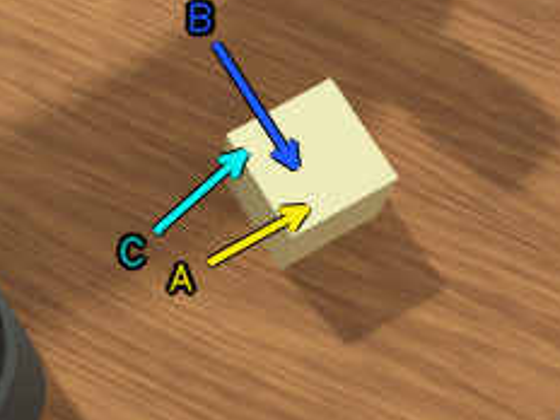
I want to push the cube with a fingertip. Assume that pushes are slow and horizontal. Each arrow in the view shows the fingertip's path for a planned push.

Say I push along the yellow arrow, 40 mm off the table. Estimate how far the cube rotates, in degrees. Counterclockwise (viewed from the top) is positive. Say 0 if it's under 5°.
18
